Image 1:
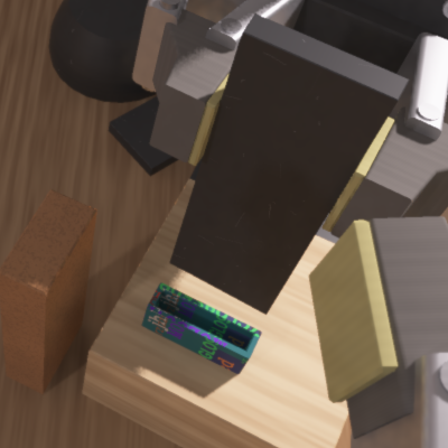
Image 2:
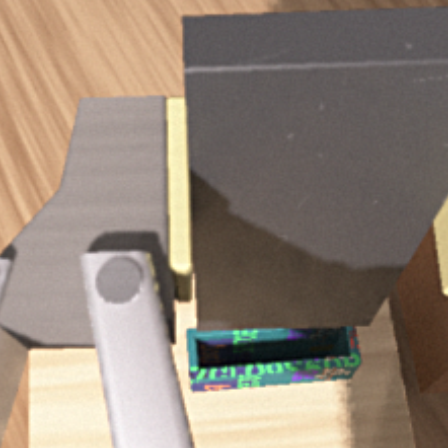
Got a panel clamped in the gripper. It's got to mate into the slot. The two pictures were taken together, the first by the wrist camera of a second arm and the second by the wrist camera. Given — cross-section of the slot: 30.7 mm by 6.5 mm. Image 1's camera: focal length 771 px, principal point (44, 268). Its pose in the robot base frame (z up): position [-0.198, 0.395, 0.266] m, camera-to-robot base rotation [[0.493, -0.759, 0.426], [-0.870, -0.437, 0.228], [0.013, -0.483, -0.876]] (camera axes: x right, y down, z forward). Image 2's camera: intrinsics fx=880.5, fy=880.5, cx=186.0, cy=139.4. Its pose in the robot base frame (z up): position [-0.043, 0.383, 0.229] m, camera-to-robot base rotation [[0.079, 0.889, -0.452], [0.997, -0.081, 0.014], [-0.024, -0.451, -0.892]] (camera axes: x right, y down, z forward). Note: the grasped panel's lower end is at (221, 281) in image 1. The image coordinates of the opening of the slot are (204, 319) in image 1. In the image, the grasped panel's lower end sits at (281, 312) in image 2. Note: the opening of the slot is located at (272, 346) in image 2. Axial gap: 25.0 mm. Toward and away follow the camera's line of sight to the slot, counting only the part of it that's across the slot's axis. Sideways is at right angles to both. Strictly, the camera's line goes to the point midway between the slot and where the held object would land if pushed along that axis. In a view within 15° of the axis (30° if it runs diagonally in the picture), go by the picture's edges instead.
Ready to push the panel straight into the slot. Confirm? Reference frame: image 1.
Not yet. Turn the panel 3° counterclockwise, as seen from its back end. Then guide it straight in.
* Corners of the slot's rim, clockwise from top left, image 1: (163, 289), (254, 333), (246, 350), (154, 305)
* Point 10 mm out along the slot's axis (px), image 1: (210, 305)
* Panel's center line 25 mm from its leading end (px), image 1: (242, 234)
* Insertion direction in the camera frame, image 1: [-0.01, 0.48, 0.88]
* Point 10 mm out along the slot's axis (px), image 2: (276, 333)
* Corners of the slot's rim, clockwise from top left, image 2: (195, 336), (345, 324), (350, 355), (198, 368)
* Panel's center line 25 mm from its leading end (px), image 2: (293, 266)
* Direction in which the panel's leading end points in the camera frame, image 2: [0.02, 0.45, 0.89]
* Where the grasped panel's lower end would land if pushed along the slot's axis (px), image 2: (272, 346)
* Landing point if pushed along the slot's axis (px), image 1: (204, 319)
